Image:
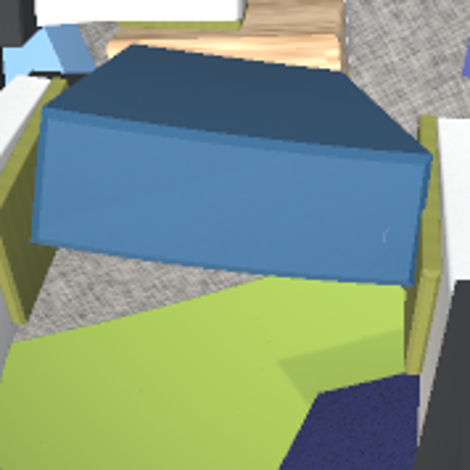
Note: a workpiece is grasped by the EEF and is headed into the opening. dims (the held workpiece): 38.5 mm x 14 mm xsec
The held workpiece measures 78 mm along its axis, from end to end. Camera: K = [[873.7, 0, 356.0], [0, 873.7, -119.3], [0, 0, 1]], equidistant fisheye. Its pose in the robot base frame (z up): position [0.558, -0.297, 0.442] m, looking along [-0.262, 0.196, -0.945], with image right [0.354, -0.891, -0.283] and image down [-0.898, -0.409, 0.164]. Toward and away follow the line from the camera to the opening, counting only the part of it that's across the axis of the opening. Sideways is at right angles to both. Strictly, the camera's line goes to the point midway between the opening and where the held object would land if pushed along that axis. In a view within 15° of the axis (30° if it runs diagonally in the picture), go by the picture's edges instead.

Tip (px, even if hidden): (232, 94)
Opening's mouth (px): (224, 88)
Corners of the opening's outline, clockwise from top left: (119, 52), (325, 46), (331, 121), (129, 125)
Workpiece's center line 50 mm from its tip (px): (230, 149)
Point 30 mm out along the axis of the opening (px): (191, 155)
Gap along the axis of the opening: 4 mm
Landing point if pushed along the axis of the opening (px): (235, 86)
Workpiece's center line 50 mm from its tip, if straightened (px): (170, 230)

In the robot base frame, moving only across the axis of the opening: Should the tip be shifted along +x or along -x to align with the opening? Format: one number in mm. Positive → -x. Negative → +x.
1

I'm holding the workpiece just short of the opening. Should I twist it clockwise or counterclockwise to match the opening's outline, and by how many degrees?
Counterclockwise, 11 degrees.

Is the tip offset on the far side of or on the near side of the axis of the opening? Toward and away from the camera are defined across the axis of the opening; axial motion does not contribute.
Near side

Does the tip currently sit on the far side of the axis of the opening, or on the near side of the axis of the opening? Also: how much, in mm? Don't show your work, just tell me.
Near side, 1 mm

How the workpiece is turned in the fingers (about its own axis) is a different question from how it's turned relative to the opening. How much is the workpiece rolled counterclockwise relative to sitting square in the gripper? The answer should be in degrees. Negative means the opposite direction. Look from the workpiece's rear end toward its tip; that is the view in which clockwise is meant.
-3

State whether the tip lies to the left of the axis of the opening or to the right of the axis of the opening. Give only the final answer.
Right

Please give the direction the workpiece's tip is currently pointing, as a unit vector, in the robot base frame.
[-0.40, 0.27, -0.88]

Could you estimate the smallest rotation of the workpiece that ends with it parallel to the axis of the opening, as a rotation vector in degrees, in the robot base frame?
[-4, -15, -3]

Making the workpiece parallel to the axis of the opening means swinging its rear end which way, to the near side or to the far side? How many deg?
Far side, 16°

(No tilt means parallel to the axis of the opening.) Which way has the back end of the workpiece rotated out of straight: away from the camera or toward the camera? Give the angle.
Toward the camera, 16°

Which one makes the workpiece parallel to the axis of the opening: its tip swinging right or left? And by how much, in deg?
Right, 3°
